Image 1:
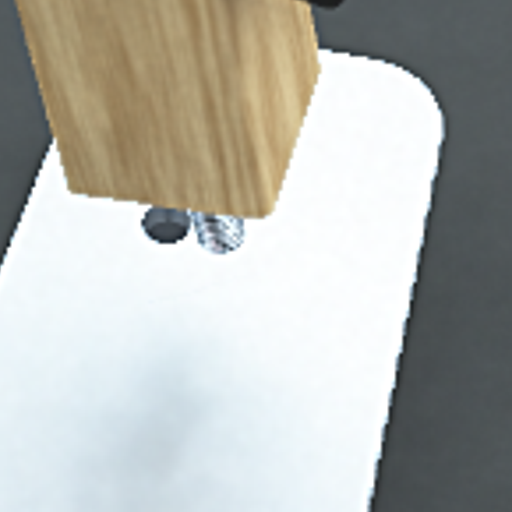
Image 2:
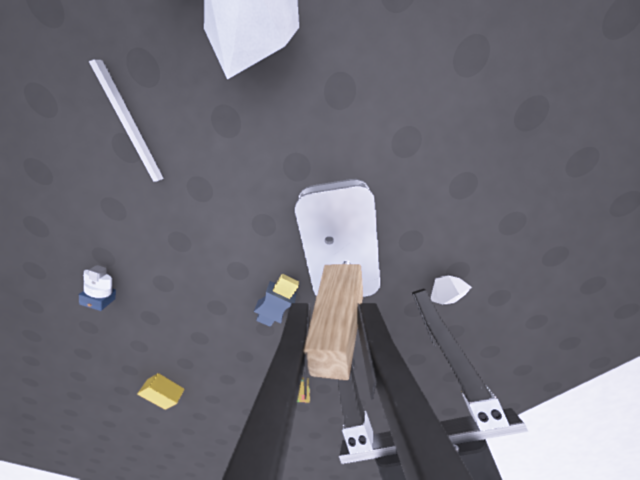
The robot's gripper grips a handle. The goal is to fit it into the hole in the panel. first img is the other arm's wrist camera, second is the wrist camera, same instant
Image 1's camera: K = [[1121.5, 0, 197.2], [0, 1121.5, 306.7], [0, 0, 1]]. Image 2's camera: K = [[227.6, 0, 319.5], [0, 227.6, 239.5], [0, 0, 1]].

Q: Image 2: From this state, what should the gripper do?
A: Tilt the handle's back end 9.8° right and 2.4° away from the camera, pivoting on its tip. Shift the handle 11.2 mm left and 9.9 mm toward the camera. Then guide it straight in.
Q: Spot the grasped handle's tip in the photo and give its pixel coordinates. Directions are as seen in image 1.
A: (221, 235)
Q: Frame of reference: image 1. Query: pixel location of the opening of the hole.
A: (166, 222)
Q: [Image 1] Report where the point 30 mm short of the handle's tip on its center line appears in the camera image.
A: (177, 44)
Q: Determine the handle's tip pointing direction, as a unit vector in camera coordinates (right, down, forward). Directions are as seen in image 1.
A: [0.16, 0.56, 0.81]
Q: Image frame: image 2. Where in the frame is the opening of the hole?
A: (329, 240)
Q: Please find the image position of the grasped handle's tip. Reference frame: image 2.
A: (346, 263)
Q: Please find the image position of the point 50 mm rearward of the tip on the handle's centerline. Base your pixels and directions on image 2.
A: (336, 317)
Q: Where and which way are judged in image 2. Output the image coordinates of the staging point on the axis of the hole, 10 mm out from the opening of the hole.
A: (329, 247)
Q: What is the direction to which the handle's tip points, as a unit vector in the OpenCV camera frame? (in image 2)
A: [0.21, -0.43, 0.88]
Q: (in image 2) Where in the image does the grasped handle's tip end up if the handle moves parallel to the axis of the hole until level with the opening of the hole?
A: (345, 251)
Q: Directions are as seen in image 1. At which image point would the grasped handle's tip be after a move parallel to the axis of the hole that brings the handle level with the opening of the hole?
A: (221, 305)
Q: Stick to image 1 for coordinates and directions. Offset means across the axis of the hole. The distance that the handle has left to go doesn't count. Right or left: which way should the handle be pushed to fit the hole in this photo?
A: It should be pushed to the left.
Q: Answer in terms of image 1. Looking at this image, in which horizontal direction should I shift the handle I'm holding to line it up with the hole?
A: To the left.
